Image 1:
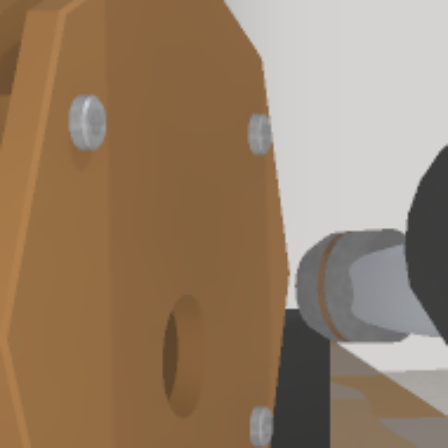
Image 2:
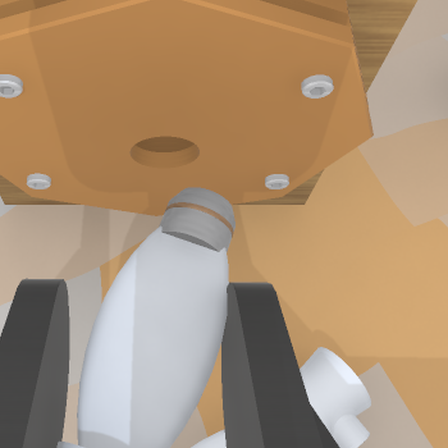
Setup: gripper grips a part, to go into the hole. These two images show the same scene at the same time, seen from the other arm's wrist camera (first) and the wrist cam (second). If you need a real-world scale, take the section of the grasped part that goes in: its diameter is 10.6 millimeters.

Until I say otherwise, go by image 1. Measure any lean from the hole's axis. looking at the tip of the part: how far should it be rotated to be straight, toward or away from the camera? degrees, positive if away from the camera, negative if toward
-21°
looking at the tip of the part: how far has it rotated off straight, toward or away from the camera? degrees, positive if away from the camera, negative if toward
+21°
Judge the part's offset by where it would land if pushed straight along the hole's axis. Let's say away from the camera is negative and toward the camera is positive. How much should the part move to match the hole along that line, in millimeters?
+5.2 mm
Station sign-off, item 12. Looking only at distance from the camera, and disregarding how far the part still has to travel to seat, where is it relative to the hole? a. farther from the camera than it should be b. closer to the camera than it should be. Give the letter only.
a
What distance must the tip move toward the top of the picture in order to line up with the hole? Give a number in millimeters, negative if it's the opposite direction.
-6.7
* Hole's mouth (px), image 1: (186, 356)
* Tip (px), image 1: (321, 288)
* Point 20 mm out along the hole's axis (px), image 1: (393, 362)
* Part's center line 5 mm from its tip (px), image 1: (364, 286)
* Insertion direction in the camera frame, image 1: [-0.98, -0.01, 0.22]
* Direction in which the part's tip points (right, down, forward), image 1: [-0.83, 0.05, 0.55]
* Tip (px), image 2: (206, 202)
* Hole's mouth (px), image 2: (164, 153)
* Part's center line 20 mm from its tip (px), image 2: (161, 325)
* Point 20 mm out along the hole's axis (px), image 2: (166, 269)
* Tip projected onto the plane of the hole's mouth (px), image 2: (203, 135)
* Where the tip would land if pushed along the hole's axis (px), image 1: (207, 286)
